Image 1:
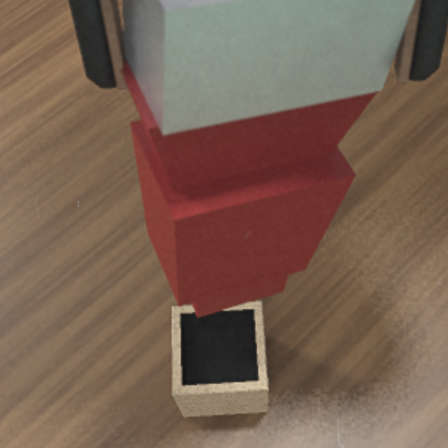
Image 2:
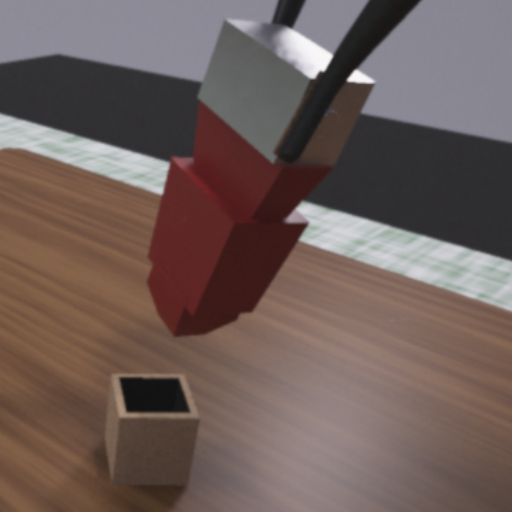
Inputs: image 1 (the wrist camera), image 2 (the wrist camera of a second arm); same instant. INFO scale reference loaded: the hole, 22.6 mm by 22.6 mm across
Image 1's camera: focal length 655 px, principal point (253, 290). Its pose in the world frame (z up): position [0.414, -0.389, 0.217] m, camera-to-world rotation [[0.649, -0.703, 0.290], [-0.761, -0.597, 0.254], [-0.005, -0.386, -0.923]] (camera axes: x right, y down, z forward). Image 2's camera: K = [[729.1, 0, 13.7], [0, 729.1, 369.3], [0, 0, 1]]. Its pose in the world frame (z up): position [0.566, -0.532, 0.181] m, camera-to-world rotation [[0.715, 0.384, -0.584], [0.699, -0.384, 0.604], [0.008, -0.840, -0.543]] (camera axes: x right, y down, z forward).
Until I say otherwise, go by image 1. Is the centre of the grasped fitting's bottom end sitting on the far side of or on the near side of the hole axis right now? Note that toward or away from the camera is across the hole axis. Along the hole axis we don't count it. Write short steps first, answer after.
Image 1: tip at (220, 289), hole at (218, 346)
Image 2: tip at (181, 324), hole at (153, 394)
Let g be the gap along the axis, d the offset away from image 1's camera, and s the offset to the right in image 1
s ≈ 2.9 mm
In image 1 it looks 14.3 mm out along the axis: 0.31 g + 0.95 d - 0.02 s = 14.3
In image 2 it looks 24.5 mm out along the axis: 0.83 g + 0.18 d - 0.53 s = 24.5
Solving: g = 30.2 mm, d = 5.2 mm
Final answer: far side

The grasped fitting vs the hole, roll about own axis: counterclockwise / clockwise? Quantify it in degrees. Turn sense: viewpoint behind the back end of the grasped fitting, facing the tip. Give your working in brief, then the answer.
Across its tip, its midline runs from (198, 295) to (241, 283)
Matched to the hole, that would run from (197, 289) to (243, 289)
So it's rolled about 19° counterclockwise
Final answer: 19° counterclockwise

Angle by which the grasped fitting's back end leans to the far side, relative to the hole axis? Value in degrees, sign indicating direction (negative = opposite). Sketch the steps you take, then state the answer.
If it were straight, the grasped fitting would be seen about 23° from end-on
It's seen about 33° from end-on
Its back end leans 33 - 23 = 10° to the far side, so its tip points to the near side
Final answer: 10

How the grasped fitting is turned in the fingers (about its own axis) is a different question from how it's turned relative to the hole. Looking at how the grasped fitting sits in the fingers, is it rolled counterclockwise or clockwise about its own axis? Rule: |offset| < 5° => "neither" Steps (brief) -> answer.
Across its tip, its midline runs from (198, 295) to (241, 283)
Square in the fingers, that would run from (197, 288) to (243, 291)
So it's rolled about 23° counterclockwise
Final answer: counterclockwise

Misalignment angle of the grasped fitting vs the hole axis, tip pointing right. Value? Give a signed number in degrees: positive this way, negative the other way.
-9
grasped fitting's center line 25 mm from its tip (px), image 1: (229, 230)
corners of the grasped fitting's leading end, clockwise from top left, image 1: (190, 277), (232, 265), (250, 301), (207, 314)
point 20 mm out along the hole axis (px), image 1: (214, 323)
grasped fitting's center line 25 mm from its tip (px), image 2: (207, 262)
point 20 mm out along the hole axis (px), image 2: (160, 347)
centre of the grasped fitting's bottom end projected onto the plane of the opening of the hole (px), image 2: (170, 398)
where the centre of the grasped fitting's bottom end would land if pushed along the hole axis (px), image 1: (225, 328)

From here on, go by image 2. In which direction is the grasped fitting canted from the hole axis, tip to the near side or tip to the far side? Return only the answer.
far side

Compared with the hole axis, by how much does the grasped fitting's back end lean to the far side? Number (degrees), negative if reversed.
-6
